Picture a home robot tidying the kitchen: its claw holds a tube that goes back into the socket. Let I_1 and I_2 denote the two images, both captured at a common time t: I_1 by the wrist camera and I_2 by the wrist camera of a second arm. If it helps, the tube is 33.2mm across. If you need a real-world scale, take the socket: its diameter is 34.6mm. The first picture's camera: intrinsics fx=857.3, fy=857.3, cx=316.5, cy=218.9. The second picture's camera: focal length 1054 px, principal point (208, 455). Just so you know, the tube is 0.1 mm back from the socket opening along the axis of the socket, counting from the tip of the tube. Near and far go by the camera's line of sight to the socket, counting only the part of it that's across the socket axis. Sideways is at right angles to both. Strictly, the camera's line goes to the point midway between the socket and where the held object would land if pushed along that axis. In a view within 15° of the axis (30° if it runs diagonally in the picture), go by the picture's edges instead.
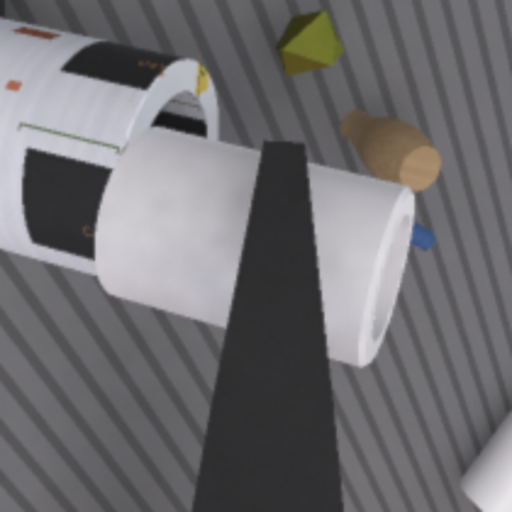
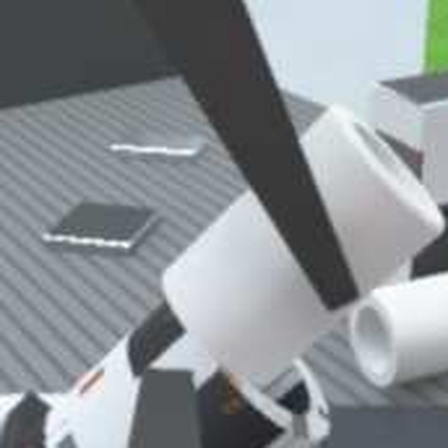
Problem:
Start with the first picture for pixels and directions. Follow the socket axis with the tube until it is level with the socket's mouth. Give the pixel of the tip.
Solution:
(139, 211)

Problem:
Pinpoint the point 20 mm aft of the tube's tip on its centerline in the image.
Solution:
(237, 237)

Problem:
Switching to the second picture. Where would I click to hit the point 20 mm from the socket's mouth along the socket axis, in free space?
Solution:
(324, 296)

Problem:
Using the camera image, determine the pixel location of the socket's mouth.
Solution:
(259, 354)

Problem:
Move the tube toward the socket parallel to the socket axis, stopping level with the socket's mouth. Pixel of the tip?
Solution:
(218, 326)

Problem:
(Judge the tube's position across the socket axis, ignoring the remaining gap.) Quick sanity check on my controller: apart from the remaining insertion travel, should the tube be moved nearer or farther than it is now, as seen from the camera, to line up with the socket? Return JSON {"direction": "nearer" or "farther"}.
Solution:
{"direction": "farther"}

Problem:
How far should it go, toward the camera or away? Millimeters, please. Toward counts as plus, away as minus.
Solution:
-8.0 mm

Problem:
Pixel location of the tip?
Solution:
(218, 326)

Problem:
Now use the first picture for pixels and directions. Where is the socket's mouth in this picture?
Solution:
(171, 175)

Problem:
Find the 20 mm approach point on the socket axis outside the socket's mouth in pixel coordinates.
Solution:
(263, 198)

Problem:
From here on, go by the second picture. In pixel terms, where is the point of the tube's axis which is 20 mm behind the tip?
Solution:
(284, 265)

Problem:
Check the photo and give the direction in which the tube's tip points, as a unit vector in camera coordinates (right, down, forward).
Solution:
[-0.69, 0.59, 0.41]

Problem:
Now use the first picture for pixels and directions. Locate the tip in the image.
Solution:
(140, 212)
